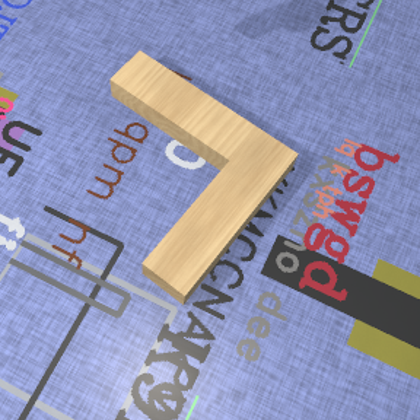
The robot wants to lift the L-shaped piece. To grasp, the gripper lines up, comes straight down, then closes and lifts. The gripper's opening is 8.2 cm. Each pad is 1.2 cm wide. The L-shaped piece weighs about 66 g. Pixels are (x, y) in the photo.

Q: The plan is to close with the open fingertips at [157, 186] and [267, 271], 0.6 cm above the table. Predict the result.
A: It's held firmly, and lifts cleanly.
